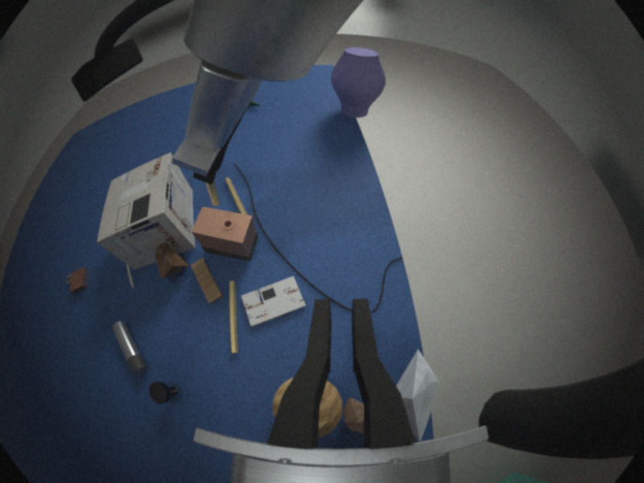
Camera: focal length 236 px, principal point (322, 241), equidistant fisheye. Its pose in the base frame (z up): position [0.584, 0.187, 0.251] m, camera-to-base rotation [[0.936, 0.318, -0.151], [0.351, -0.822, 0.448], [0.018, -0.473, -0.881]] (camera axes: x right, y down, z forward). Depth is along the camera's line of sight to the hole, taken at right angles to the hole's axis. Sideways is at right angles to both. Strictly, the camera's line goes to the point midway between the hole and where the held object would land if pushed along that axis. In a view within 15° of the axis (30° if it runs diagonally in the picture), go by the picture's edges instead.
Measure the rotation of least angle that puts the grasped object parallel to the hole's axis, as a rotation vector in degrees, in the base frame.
[6, 2, -1]
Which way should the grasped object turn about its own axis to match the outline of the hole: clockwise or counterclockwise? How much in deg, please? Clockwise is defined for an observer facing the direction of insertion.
Can't tell exactly from this view: somewhere between 27° clockwise and 11° counterclockwise. I'd look again from closer, or from another side.
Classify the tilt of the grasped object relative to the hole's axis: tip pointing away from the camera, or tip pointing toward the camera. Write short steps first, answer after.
If it were straight, the grasped object would be seen about 40° from end-on
It's seen about 45° from end-on
Its rear end leans 45 - 40 = 5° away from the camera, so its tip points toward the camera
Final answer: toward
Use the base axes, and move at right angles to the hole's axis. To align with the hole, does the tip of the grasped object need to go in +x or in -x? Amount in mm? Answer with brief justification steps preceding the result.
Move right ≈ 2.9 mm, along [0.61, 0.79, -0.08]
Move away from the camera ≈ -8.2 mm, along [-0.79, 0.61, 0.07]
x: 2.9 × 0.61 + -8.2 × -0.79 = 8.2 mm
Final answer: +x, 8.2 mm
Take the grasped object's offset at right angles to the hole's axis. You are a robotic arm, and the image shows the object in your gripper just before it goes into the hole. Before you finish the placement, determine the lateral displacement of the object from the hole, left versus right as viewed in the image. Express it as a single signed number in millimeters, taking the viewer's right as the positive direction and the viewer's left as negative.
-2.9 mm
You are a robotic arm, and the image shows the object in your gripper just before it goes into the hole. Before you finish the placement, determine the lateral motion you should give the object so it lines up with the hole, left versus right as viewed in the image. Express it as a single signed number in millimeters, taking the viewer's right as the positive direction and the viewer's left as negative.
+2.9 mm
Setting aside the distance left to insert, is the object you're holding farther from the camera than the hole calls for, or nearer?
Farther
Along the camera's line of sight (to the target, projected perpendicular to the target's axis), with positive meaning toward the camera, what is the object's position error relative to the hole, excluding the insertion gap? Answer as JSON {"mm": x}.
{"mm": -8.2}
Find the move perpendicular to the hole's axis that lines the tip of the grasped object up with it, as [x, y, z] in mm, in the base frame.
[8.2, -2.7, -0.8]
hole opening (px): (228, 223)
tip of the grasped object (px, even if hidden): (216, 203)
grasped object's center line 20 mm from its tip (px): (212, 189)
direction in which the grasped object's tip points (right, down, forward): [-0.12, 0.55, 0.82]
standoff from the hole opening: 28.2 mm
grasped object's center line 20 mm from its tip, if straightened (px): (211, 190)
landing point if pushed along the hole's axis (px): (223, 219)
